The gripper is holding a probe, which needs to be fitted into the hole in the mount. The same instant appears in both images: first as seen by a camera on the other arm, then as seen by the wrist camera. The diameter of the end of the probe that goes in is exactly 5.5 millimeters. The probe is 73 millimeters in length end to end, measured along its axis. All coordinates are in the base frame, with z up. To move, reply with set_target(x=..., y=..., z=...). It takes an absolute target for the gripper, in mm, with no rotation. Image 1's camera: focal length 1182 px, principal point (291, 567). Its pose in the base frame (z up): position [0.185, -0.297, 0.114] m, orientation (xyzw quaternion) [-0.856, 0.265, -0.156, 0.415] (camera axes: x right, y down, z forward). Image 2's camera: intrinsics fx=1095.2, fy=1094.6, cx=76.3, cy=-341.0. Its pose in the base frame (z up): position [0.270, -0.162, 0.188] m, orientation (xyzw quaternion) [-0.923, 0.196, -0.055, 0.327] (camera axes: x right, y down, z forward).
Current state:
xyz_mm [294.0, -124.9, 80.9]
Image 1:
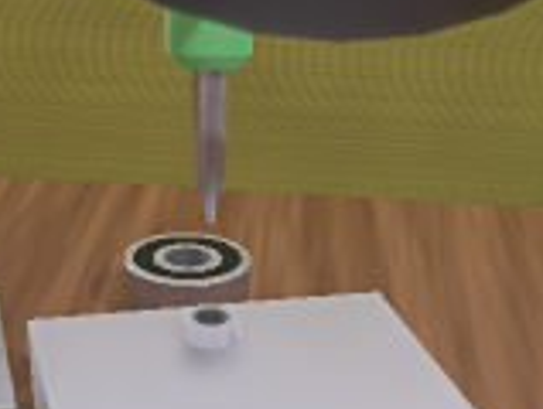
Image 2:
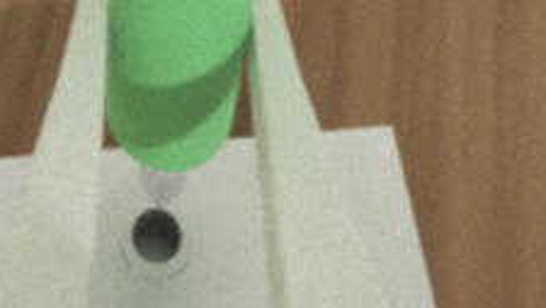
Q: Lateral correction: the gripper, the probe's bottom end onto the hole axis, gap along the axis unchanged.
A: set_target(x=294.1, y=-125.0, z=80.9)
